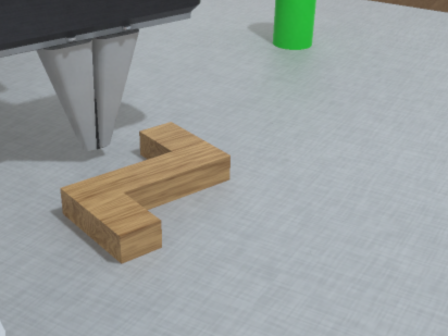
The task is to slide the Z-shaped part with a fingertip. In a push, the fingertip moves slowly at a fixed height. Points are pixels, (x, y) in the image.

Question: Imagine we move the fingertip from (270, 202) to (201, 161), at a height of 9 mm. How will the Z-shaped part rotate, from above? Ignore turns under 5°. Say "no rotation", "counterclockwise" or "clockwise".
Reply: counterclockwise
